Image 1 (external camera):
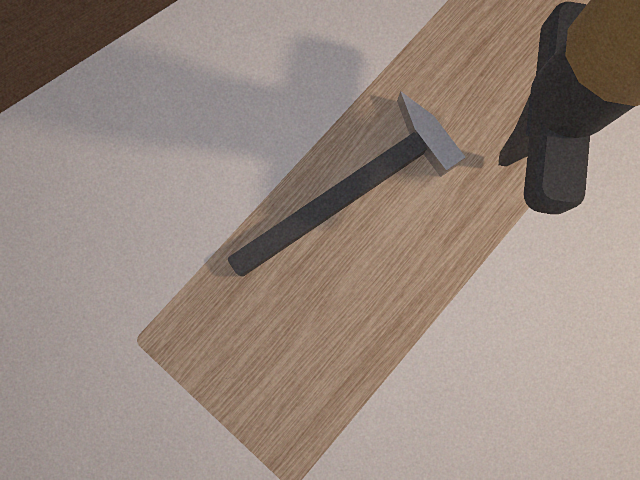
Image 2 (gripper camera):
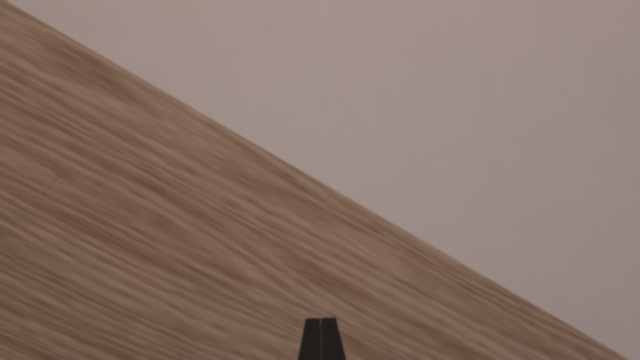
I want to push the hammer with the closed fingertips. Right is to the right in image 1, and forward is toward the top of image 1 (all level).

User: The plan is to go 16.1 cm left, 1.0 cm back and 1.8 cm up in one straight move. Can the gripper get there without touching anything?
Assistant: No
